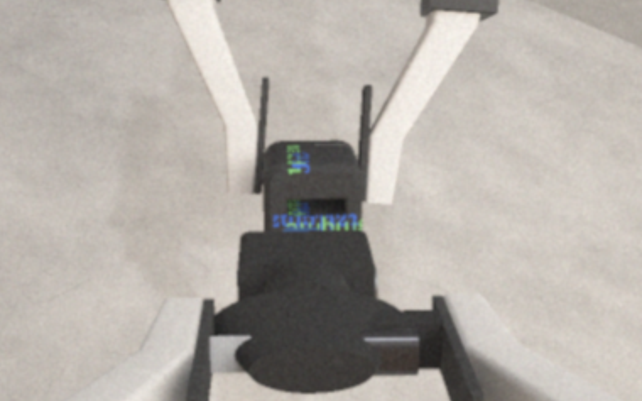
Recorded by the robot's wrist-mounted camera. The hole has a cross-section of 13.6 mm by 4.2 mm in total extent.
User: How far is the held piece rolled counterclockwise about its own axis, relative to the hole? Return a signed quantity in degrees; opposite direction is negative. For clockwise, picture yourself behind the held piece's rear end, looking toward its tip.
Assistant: 0
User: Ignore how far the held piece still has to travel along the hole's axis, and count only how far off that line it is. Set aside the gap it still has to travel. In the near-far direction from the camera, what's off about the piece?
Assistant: It's too near the camera.
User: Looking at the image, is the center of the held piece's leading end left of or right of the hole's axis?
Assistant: left
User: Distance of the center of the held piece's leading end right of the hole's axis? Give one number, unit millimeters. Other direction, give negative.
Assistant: -3.7
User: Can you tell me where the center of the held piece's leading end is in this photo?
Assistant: (301, 230)
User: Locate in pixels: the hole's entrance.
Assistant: (316, 208)
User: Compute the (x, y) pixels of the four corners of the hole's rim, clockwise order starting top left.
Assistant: (287, 200), (345, 199), (345, 216), (287, 217)
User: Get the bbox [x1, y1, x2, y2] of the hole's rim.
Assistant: [287, 199, 345, 217]
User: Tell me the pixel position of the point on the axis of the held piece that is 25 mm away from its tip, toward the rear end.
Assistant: (305, 285)
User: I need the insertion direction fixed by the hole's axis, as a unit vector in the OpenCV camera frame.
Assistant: [-0.01, -0.22, 0.98]
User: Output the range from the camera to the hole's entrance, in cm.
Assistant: 20.8 cm
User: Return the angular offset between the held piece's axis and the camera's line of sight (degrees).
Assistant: 23°
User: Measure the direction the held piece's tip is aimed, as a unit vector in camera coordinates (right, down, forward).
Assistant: [-0.01, -0.22, 0.98]
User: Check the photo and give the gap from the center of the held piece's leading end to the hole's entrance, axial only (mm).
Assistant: 23.6 mm
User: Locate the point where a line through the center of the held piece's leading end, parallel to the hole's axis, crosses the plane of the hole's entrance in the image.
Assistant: (298, 190)
